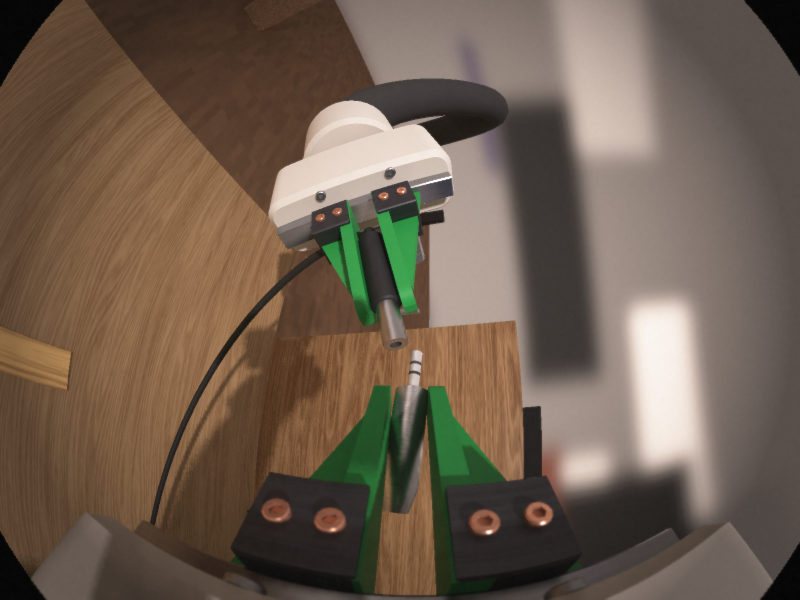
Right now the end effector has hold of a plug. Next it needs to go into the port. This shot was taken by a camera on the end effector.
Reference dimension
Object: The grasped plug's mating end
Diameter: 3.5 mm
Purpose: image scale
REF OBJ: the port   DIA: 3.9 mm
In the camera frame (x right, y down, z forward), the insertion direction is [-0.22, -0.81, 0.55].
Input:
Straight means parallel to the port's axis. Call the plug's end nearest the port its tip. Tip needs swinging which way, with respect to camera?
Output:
Toward the camera.
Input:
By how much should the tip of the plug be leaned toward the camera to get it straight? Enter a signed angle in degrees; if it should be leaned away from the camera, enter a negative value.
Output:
8°
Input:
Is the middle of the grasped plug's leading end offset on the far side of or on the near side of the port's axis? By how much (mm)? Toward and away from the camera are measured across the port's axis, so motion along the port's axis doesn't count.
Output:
Far side, 3 mm
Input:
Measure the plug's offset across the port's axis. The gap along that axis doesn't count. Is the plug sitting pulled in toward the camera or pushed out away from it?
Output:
Pushed out away from the camera, 3 mm.
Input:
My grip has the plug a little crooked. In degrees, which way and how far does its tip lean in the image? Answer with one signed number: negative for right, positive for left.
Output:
-20°
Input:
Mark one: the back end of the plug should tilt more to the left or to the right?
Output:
right
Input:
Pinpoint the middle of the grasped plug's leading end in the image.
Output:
[417, 351]
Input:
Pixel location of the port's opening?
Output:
[396, 344]
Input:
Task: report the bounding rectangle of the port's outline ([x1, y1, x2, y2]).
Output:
[390, 341, 401, 347]
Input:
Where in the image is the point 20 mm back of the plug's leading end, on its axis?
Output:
[409, 410]
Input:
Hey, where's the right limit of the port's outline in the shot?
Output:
[401, 343]
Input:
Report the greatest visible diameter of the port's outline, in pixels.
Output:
12 px
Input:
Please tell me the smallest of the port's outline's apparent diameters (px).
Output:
5 px
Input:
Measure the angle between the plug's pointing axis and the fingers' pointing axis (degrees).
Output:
37°
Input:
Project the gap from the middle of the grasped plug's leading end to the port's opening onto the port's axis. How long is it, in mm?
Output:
3 mm
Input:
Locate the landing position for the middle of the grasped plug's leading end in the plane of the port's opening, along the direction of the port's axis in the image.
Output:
[414, 344]
